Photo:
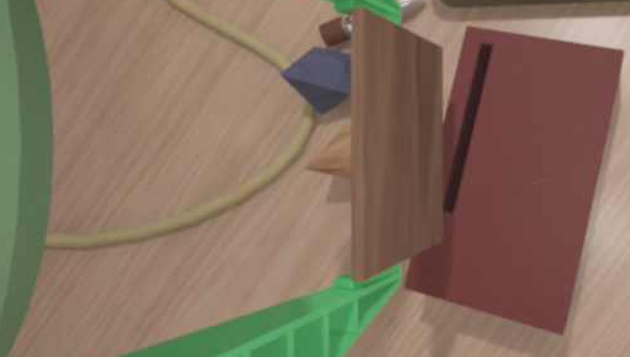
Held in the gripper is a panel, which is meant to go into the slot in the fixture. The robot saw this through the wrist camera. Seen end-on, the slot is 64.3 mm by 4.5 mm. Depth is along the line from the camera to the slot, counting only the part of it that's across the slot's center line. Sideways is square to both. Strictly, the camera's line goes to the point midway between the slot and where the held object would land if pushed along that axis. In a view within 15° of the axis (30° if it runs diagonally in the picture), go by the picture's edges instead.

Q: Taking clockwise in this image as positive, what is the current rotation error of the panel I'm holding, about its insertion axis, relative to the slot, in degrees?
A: -12°
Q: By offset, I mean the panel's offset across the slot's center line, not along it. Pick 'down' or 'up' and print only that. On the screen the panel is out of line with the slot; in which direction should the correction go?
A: up
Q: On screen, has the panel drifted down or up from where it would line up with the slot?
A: Down
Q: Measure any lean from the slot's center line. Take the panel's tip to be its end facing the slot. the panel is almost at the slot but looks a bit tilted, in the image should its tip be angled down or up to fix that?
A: its tip should be angled down.
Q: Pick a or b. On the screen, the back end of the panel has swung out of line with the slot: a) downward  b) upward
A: a
